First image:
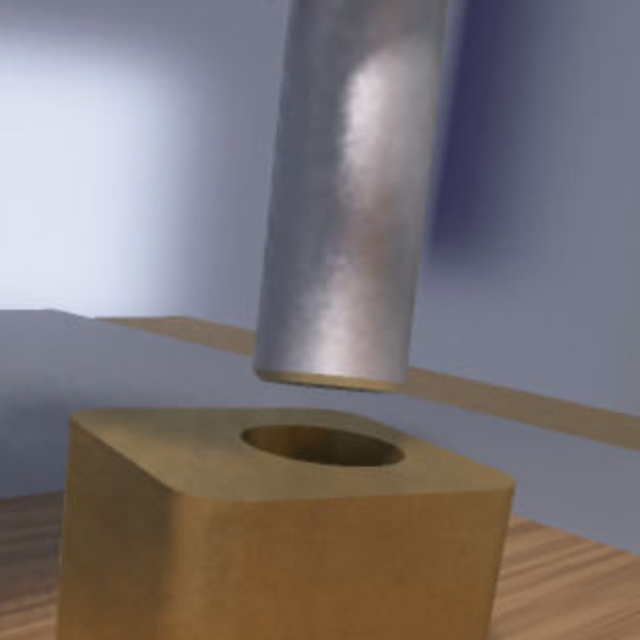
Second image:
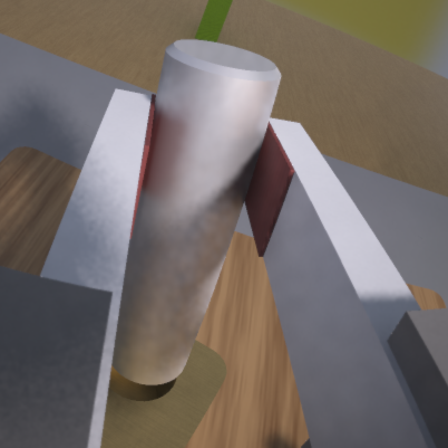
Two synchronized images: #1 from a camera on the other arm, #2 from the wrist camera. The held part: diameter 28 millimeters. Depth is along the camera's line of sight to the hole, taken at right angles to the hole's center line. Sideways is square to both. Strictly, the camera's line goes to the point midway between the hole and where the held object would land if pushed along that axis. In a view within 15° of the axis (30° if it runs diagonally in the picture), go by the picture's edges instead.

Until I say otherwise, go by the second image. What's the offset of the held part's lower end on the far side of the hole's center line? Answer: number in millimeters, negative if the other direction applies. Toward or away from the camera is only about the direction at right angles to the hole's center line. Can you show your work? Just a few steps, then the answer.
The second image: tip at (146, 356), hole at (138, 365)
The first image: tip at (327, 386), hole at (322, 444)
Let g be the gap along the axis, d the offset away from the second image's camera, and s the offset to the right in the second image
s ≈ 0.6 mm
In the second image it looks 4.4 mm out along the axis: 0.48 g + 0.88 d = 4.4
In the first image it looks 10.5 mm out along the axis: 0.98 g + 0.13 d - 0.17 s = 10.5
Solving: g = 10.9 mm, d = -1.0 mm
Final answer: -1.0

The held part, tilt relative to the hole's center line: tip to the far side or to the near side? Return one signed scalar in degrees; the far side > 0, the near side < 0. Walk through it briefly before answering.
Tip at (146, 356)
50 mm back along its center line: (174, 256)
If it were straight, that would be at (195, 279)
The difference has a component of 12.6 px to the far side
At about 2.55 px/mm, that's 12.6 / 2.55 = 4.9 mm
Its top leans asin(4.9 / 50) = 6° that way, so its tip points to the near side
Final answer: -6

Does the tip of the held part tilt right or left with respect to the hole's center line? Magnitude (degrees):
right, 10 deg

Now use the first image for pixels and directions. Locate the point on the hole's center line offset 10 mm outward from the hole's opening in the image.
(329, 391)

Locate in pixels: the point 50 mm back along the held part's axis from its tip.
(356, 109)

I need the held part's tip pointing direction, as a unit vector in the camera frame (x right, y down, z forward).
[-0.10, 0.99, 0.07]

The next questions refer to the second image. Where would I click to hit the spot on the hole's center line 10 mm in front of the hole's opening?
(145, 354)

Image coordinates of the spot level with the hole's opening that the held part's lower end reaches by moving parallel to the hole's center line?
(138, 367)

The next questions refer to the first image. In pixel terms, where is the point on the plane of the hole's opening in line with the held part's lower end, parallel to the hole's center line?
(320, 445)

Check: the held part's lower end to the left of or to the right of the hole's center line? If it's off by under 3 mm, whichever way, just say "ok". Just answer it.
ok
